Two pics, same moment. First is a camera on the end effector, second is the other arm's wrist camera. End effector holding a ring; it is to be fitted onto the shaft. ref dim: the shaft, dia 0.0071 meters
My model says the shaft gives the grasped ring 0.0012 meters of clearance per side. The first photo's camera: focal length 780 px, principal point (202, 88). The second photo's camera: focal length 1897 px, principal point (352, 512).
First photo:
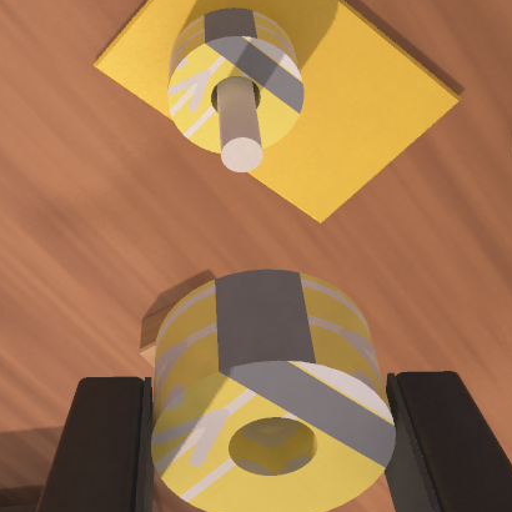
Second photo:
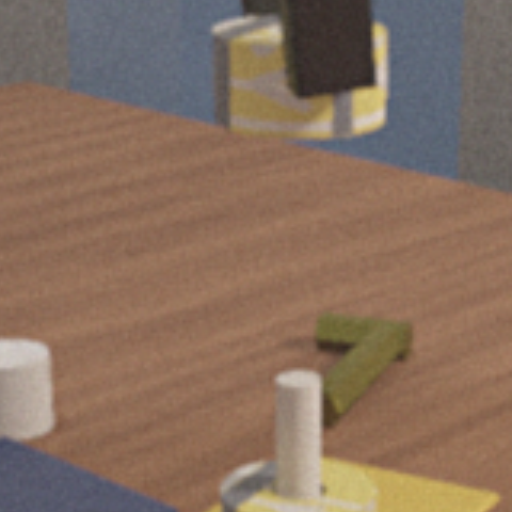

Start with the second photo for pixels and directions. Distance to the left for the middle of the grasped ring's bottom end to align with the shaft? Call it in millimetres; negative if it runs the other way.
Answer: 0
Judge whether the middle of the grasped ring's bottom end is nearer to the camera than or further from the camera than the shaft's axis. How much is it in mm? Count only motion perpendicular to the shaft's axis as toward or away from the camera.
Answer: 0 mm
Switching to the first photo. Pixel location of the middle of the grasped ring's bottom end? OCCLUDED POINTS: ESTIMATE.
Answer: (262, 349)
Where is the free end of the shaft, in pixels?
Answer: (242, 155)
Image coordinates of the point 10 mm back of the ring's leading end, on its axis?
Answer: (270, 419)
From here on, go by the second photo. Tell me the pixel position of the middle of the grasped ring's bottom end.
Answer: (299, 119)
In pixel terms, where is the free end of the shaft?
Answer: (298, 379)
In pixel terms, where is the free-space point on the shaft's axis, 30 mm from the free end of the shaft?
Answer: (299, 199)
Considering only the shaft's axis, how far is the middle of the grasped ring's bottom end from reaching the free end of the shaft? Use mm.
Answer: 43 mm
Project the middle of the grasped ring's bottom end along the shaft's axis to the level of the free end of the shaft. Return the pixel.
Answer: (299, 379)
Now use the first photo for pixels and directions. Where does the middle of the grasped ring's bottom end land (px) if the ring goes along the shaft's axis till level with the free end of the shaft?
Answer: (241, 155)
